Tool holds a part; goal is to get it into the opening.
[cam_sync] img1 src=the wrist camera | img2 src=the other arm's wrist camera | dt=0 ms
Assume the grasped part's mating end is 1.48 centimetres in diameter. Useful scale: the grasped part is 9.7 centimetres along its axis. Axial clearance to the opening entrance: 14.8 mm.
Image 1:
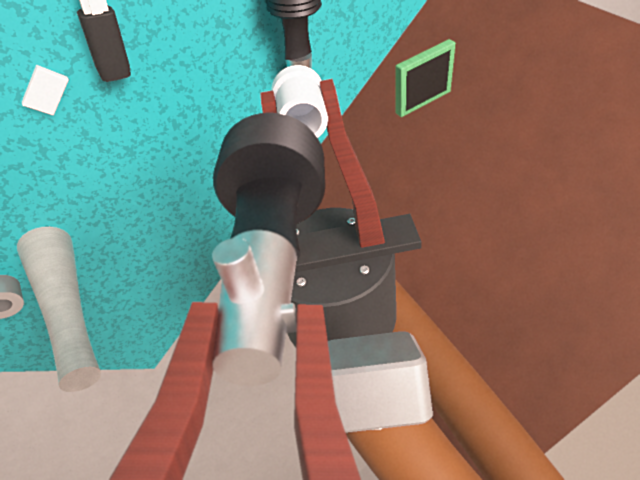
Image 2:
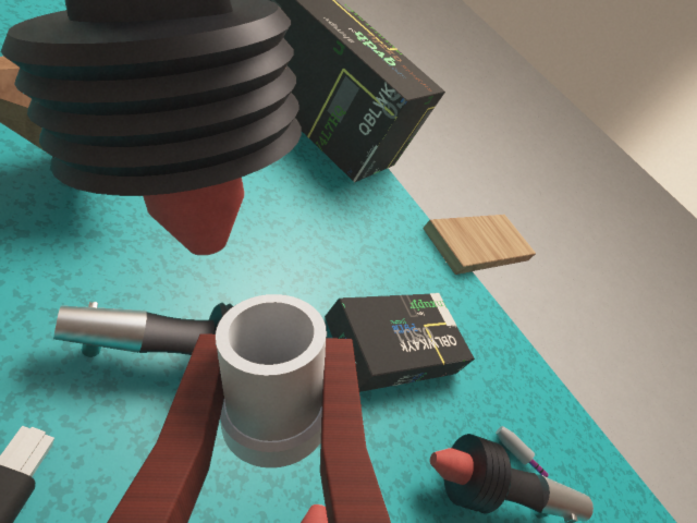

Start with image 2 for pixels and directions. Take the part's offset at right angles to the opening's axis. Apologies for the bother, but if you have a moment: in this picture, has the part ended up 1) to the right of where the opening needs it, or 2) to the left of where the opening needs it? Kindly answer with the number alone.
2
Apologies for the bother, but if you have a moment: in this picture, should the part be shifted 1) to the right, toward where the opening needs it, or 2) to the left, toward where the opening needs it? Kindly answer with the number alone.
1
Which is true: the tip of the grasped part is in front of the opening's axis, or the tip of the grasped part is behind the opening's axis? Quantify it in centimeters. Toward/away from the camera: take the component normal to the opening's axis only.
behind, 0.72 cm
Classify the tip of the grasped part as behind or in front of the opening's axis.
behind
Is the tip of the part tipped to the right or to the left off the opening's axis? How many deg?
right, 5 degrees
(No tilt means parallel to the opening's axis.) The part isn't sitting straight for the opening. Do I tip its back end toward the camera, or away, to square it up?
Toward
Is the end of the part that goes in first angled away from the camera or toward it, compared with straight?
toward
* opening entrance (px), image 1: (303, 120)
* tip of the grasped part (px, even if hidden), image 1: (275, 134)
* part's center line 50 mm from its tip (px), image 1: (265, 221)
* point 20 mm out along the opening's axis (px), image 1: (308, 148)
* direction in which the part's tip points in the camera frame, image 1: [-0.01, -0.66, 0.75]
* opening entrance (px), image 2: (271, 331)
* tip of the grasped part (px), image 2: (207, 245)
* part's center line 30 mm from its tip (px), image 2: (160, 53)
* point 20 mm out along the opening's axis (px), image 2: (267, 240)
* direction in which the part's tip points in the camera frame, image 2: [0.04, 0.81, 0.58]
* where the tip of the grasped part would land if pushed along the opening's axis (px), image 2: (216, 309)
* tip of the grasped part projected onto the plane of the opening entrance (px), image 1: (273, 114)
